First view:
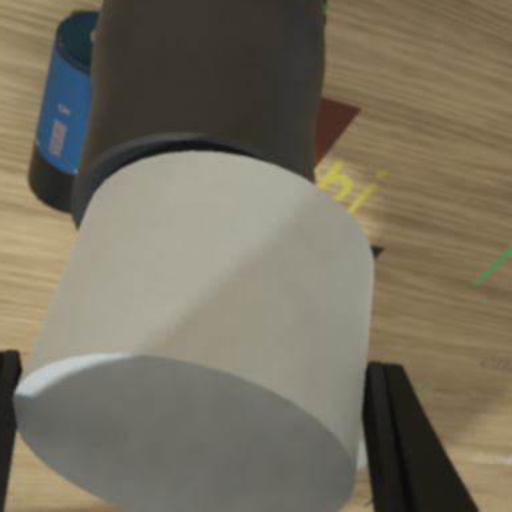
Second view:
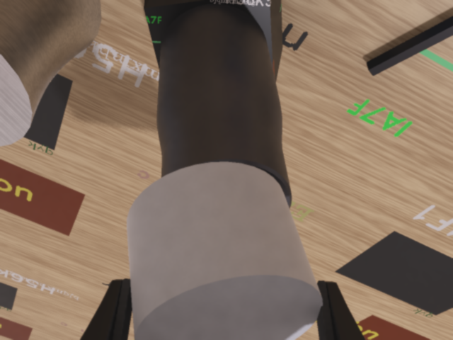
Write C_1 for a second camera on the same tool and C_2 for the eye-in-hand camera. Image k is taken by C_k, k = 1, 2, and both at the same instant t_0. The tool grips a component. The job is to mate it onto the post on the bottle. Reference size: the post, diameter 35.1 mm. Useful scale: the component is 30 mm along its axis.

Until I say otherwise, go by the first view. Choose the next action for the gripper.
Tilt the component's rear end 8° to the right, pivoting on its leading end. Shift the component 5 mm to the left and 1 mm toward the viewer. Then guide it straight on.

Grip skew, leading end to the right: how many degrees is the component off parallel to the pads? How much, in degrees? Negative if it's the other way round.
12
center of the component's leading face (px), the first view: [226, 254]
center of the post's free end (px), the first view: [192, 223]
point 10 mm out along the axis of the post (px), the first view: [186, 280]
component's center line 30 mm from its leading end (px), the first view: [179, 453]
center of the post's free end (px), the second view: [226, 207]
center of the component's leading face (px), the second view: [207, 217]
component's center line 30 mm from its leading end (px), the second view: [230, 326]
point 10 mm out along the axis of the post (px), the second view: [229, 238]
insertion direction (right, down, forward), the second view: [-0.06, -0.72, 0.69]
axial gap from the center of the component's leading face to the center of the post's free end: 4 mm
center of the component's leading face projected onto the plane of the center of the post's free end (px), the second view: [206, 205]
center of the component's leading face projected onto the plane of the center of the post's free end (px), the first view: [227, 232]

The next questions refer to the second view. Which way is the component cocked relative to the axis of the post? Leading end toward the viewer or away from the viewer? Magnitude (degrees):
toward, 1°
